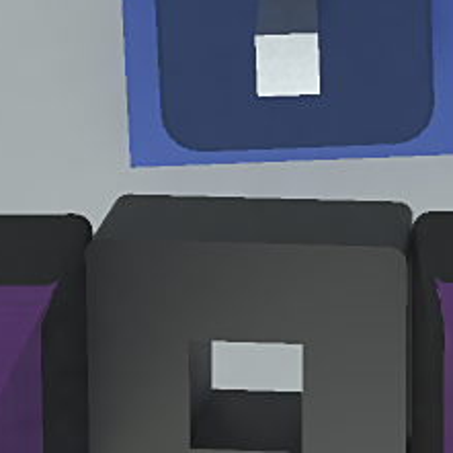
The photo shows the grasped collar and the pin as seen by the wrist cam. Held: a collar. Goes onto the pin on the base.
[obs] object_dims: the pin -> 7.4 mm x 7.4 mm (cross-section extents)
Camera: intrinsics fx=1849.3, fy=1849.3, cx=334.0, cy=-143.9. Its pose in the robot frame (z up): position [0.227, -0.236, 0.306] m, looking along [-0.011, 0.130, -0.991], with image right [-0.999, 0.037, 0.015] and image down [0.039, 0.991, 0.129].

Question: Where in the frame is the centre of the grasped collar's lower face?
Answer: (264, 340)
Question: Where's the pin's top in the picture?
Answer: (287, 64)
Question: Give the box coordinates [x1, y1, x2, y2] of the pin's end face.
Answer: [255, 33, 319, 96]
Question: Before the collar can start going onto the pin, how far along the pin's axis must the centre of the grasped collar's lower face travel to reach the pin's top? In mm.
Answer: Can't tell exactly when looking along the axis: roughly 66 to 89 mm. A side view would settle it.
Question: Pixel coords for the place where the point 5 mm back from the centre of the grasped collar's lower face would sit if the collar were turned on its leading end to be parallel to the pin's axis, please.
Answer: (262, 367)
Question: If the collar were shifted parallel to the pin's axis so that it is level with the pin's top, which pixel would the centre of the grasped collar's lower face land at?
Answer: (279, 70)
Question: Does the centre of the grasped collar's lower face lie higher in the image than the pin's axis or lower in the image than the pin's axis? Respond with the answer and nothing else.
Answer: Lower
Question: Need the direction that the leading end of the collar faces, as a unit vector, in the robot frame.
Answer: [-0.11, -0.01, -0.99]
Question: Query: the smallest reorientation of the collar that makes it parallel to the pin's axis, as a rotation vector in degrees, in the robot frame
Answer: [0, -6, 0]
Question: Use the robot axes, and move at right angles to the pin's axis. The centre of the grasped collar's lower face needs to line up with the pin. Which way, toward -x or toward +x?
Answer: -x
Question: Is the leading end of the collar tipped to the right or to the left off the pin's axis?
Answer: Right
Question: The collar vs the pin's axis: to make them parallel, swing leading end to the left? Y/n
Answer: Yes
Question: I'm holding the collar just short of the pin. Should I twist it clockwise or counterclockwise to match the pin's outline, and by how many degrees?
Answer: Counterclockwise, 2 degrees.
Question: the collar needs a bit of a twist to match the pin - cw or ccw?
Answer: ccw
